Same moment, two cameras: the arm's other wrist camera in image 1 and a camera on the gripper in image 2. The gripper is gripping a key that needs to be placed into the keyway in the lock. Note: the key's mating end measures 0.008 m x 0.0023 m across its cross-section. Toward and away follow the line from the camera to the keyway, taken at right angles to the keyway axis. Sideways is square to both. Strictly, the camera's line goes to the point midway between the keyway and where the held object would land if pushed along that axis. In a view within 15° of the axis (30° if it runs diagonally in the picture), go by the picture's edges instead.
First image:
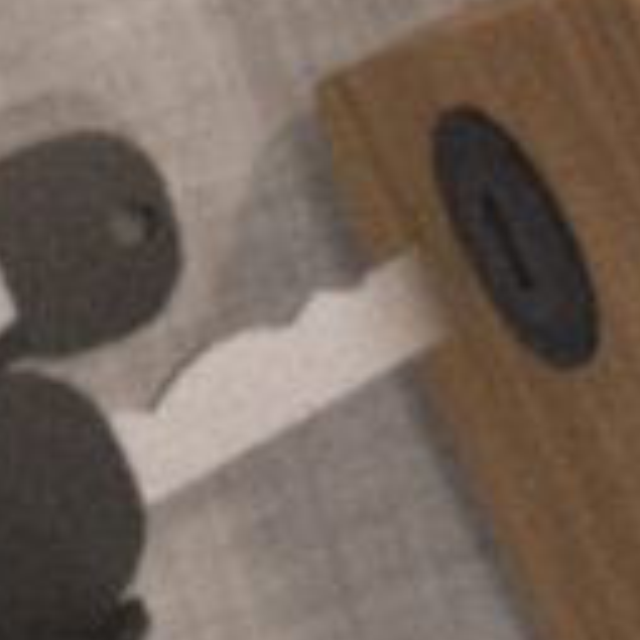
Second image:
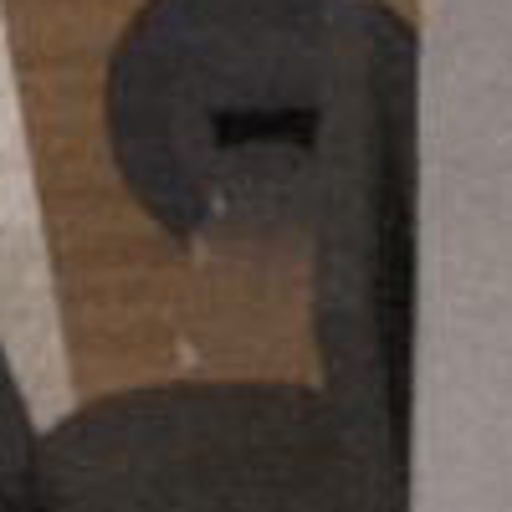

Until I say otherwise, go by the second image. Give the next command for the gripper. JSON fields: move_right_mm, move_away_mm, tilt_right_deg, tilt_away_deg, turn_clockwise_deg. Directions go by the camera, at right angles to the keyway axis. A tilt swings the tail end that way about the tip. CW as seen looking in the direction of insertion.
{"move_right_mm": 0.0, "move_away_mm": -0.1, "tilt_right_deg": 0, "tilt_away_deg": 0, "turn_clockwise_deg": 0}
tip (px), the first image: [464, 263]
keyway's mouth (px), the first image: [506, 241]
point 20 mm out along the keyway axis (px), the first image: [280, 365]
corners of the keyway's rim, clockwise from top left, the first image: [477, 192], [490, 190], [535, 290], [522, 291]
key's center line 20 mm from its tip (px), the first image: [233, 391]
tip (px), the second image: [270, 157]
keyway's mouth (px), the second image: [276, 128]
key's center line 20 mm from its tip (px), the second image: [241, 320]
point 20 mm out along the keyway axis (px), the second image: [246, 283]
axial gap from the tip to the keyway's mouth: 0.4 cm
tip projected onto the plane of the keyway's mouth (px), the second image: [276, 130]
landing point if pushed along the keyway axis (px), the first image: [505, 241]
